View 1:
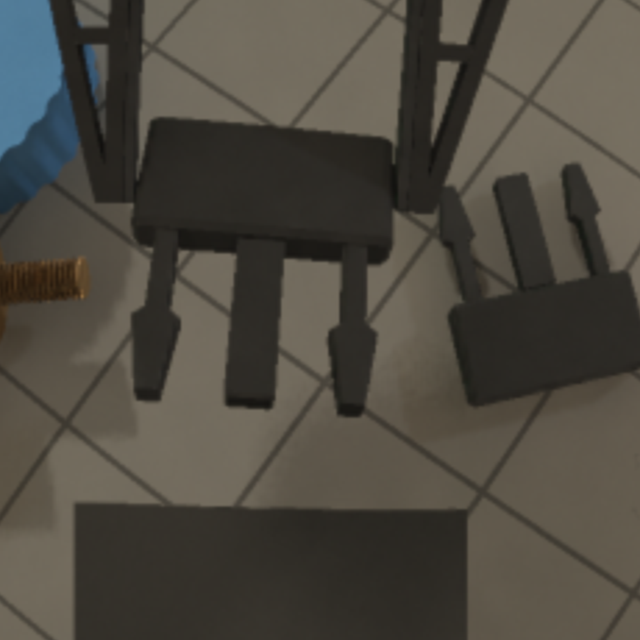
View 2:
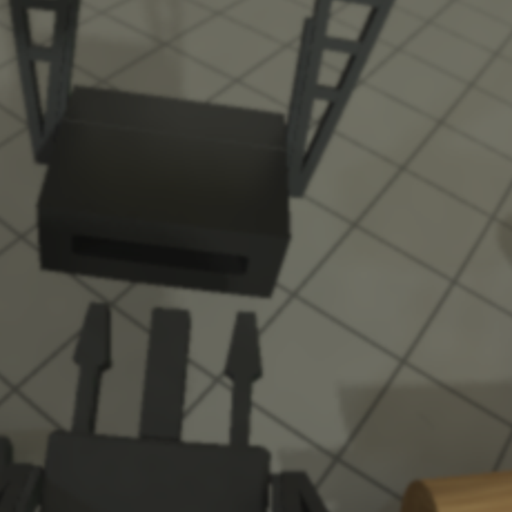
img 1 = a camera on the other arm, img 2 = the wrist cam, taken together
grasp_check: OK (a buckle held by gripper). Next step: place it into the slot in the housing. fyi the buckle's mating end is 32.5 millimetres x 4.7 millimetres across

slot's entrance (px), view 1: [275, 508]
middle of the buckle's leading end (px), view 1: [248, 403]
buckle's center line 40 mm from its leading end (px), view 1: [269, 149]
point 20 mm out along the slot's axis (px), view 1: [277, 351]
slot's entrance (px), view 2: [159, 255]
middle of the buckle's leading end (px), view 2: [172, 312]
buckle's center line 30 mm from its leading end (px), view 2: [155, 482]
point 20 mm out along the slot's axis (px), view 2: [149, 344]
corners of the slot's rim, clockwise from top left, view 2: [70, 233], [250, 256], [245, 275], [70, 253]
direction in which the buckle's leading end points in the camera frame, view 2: [0.05, -0.85, 0.52]
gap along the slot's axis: 13.2 mm
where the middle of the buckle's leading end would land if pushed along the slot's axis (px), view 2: [177, 255]
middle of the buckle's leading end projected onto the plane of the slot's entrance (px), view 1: [247, 507]
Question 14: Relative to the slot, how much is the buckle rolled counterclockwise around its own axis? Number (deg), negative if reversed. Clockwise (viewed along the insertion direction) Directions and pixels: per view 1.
+9.9
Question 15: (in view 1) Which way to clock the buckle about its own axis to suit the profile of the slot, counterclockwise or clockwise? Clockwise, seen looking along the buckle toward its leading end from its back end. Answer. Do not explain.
clockwise
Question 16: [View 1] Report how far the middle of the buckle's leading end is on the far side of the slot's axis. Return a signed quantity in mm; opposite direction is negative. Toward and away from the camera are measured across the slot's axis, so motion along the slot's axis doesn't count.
-0.4
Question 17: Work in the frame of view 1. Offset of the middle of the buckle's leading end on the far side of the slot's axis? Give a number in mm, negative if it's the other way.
-0.4
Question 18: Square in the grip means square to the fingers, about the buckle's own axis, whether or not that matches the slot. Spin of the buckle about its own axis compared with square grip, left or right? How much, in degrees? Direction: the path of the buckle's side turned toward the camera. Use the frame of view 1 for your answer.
right, 0.6°
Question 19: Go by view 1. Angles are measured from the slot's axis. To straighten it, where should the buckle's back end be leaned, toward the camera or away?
It should be leaned toward the camera.
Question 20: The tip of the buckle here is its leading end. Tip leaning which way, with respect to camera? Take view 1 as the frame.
Toward the camera.
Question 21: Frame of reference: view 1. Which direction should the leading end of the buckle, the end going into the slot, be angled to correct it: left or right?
right
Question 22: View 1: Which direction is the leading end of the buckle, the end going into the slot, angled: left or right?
left
